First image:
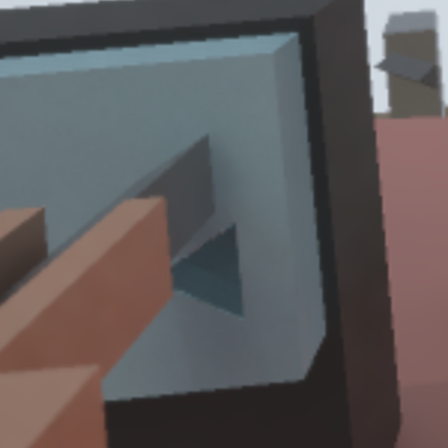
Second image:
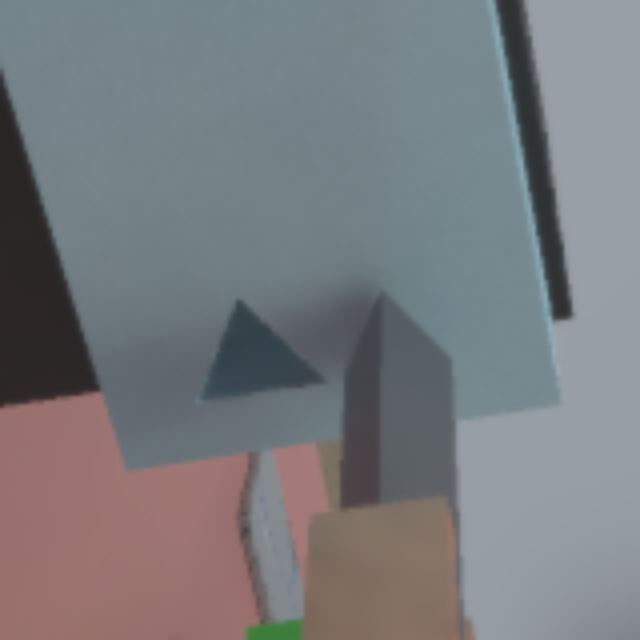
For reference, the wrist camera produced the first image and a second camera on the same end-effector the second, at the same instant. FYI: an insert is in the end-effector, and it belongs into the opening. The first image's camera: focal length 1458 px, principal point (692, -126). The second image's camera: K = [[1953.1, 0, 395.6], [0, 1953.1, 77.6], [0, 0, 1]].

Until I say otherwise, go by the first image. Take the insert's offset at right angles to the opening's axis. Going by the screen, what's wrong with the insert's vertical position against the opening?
It's high
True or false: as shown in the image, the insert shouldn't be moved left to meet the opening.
True
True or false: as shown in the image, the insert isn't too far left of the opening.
False
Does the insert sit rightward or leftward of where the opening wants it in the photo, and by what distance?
Leftward, 2.0 mm
